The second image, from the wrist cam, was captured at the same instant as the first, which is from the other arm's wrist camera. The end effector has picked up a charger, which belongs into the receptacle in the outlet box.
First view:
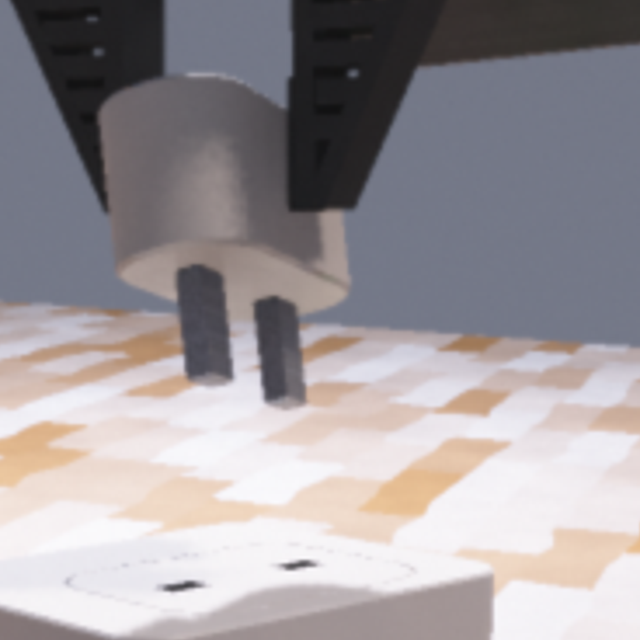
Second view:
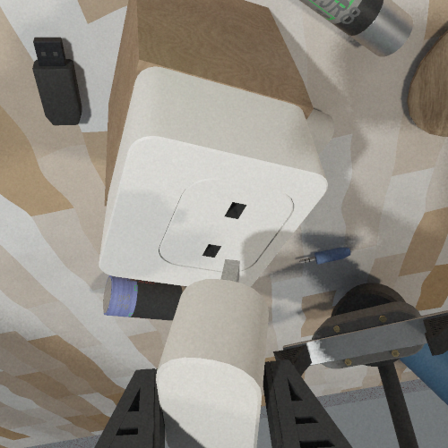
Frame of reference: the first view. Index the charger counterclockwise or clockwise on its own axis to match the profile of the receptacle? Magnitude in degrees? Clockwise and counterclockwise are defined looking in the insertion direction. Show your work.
Across its leading end, its midline runs from (237, 398) to (262, 392)
Matched to the receptacle, that would run from (240, 398) to (258, 391)
So it's rolled about 21° counterclockwise
Answer: clockwise, 21 degrees

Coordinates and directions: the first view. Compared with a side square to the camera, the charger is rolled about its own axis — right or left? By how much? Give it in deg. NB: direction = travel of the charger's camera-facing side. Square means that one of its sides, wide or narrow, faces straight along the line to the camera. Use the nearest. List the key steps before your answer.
Across its leading end, its midline runs from (237, 398) to (262, 392)
Square to the camera, that would run from (235, 396) to (263, 393)
So it's rolled about 28° left
Answer: left, 28 degrees

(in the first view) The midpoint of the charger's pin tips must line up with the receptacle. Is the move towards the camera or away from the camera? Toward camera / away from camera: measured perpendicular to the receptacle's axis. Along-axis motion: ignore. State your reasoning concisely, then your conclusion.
The first view: leading end at (249, 395), receptacle at (241, 575)
The second view: leading end at (232, 295), receptacle at (222, 232)
Let g be the gap along the axis, d the offset away from the first view's camera, and s the offset to the right in the first view
s ≈ 1.6 mm
In the first view it looks 25.3 mm out along the axis: 0.98 g + 0.19 d = 25.3
In the second view it looks 18.5 mm out along the axis: 0.78 g - 0.57 d - 0.26 s = 18.5
Solving: g = 25.5 mm, d = 1.7 mm
Answer: towards

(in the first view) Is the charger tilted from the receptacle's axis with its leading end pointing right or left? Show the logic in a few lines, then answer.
Leading end at (249, 395)
30 mm back along its center line: (227, 185)
If it were straight, that would be at (245, 172)
The difference has a component of 18.9 px left
At about 7.2 px/mm, that's 18.9 / 7.2 = 2.6 mm
Its tail end leans asin(2.6 / 30) = 5° that way, so its leading end points right
Answer: right

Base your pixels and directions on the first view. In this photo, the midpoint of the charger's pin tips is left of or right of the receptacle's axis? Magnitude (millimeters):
right, 1.6 mm

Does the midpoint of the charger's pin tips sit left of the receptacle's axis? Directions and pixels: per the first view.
no

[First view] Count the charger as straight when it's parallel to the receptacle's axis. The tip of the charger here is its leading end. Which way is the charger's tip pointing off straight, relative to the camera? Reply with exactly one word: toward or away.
toward
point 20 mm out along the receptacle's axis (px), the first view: (239, 435)
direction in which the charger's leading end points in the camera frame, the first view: [0.11, 0.99, -0.03]
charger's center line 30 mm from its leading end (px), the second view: (214, 388)
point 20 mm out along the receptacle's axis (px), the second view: (228, 283)
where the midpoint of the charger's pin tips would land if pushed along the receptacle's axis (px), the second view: (224, 227)
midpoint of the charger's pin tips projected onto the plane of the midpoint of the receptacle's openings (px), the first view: (252, 573)
